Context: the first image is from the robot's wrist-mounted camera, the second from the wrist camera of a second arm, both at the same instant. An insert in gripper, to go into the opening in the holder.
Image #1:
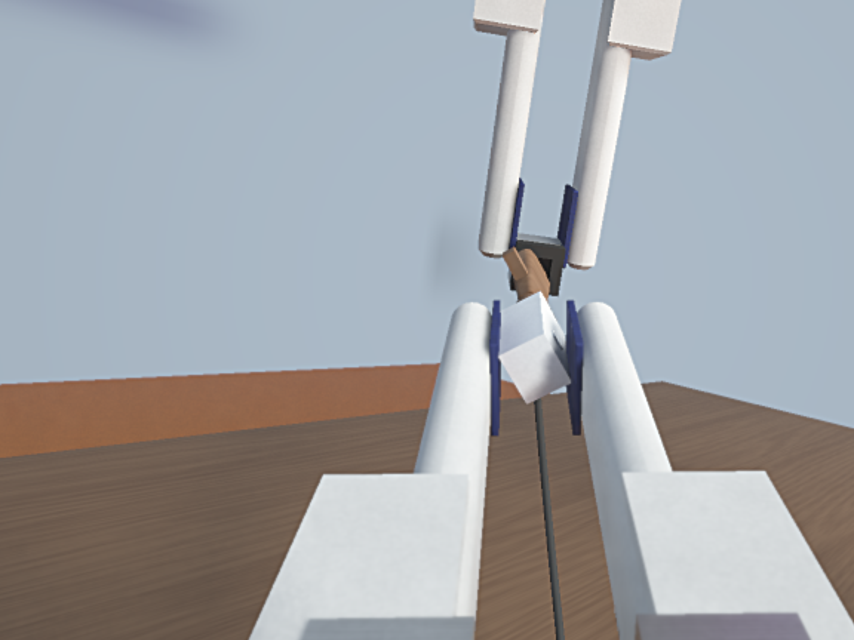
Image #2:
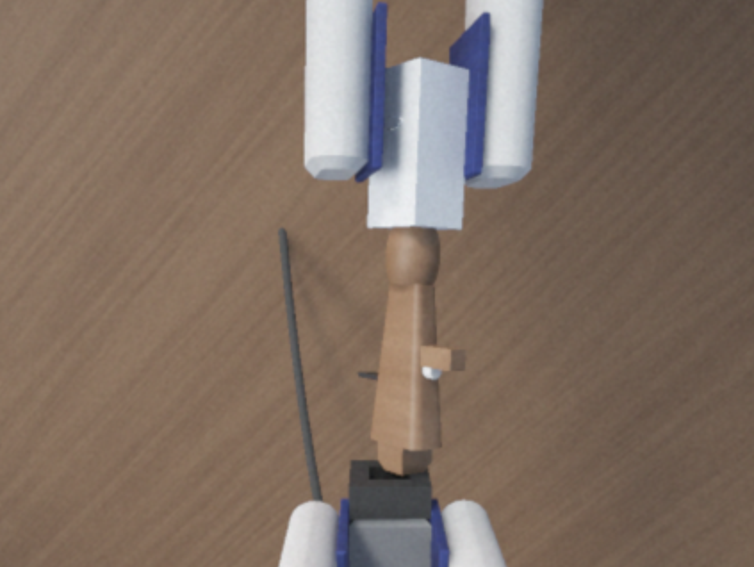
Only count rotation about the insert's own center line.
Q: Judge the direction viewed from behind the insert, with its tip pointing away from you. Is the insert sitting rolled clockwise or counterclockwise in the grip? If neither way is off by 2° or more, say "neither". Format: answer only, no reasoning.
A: Counterclockwise
